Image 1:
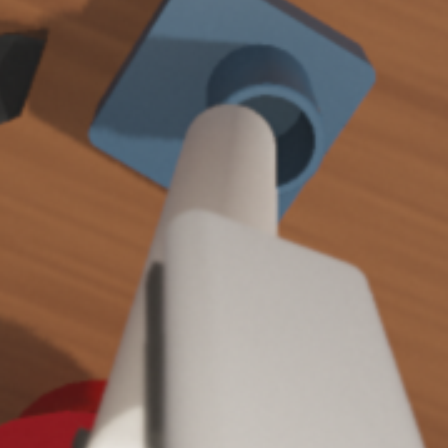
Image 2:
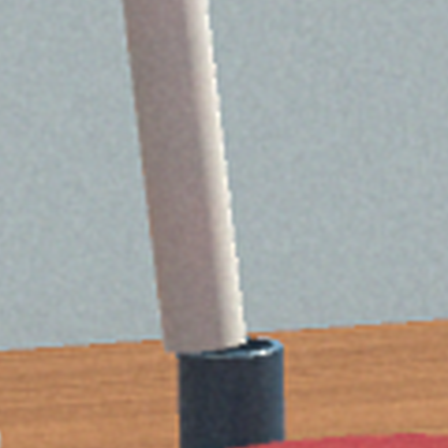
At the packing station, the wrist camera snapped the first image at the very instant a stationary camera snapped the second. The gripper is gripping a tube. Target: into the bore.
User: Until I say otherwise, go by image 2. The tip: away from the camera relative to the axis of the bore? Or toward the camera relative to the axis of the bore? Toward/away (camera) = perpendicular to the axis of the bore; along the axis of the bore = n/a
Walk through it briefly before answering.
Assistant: Image 2: tip at (204, 346), bore at (229, 345)
Image 1: tip at (229, 149), bore at (266, 142)
Let g be the gap along the axis, d the offset away from image 2's camera, and s the offset to the right in image 2
s ≈ -4.6 mm
In image 2 it looks 0.1 mm out along the axis: 0.98 g + 0.17 d = 0.1
In image 1 it looks 0.3 mm out along the axis: 0.3 g - 0.71 d + 0.64 s = 0.3
Solving: g = 0.8 mm, d = -4.2 mm
=> Toward
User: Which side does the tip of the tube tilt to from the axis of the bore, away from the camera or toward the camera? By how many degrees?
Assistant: Toward, 3°
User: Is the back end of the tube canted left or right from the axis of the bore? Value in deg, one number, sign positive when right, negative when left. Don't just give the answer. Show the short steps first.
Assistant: Tip at (204, 346)
50 mm back along its center line: (172, 71)
If it were straight, that would be at (196, 70)
The difference has a component of 24.1 px left
At about 5.58 px/mm, that's 24.1 / 5.58 = 4.3 mm
Its back end leans asin(4.3 / 50) = 5° that way, so its tip points right
=> -5
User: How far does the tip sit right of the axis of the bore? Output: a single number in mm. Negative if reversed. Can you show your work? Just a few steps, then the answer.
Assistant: Tip at (204, 346), bore at (229, 345)
Gap along the axis ≈ 0.9 mm
Pushed straight in, it lands at (204, 350)
Its miss has a component of 24.8 px left
Scale that way ≈ 5.44 px/mm
Offset = 24.8 / 5.44 = 4.6 mm
=> -4.6
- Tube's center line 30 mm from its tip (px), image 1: (222, 194)
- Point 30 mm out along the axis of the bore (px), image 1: (275, 203)
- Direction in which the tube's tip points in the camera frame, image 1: [0.11, -0.17, 0.98]
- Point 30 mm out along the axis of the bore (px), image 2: (225, 183)
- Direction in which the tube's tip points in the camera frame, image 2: [0.14, 0.96, 0.23]
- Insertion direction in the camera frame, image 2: [0.06, 0.96, 0.28]
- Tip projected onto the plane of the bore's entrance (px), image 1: (229, 147)
